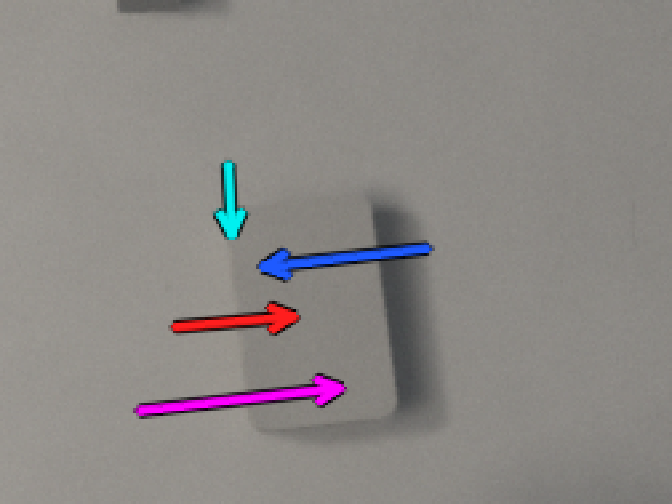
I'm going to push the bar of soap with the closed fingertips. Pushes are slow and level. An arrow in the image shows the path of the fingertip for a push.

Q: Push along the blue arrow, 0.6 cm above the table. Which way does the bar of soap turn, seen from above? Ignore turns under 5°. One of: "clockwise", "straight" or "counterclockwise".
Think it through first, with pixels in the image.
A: The push goes from (426, 248) to (264, 266).
In the image, it goes mostly left.
The center of mass is at (309, 314).
The push's line passes above the center of mass.
Pushing left, above the center of mass, turns it counterclockwise.
Answer: counterclockwise
